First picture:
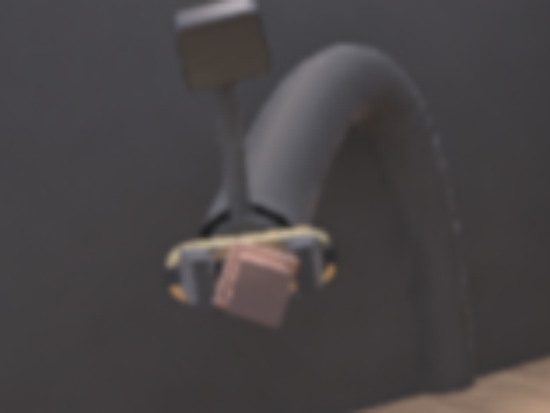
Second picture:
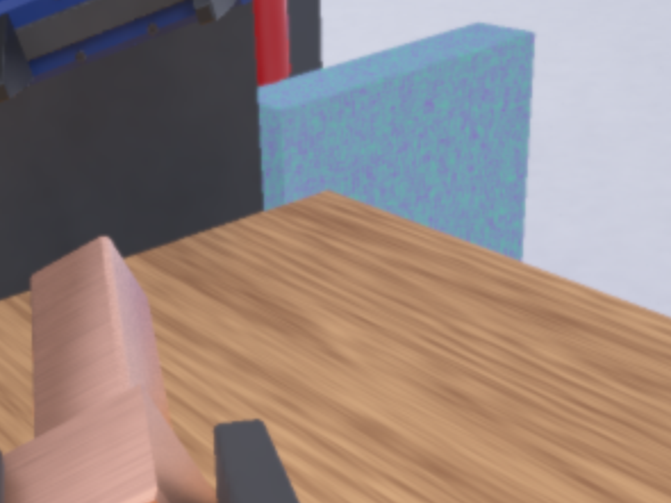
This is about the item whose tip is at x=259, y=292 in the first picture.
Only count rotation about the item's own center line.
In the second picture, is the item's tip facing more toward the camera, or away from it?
Away
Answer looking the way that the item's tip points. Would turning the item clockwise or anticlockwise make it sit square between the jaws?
Clockwise
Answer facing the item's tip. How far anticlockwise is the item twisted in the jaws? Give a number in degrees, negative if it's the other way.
-24.9
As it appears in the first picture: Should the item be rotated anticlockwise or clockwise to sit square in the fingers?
Anticlockwise
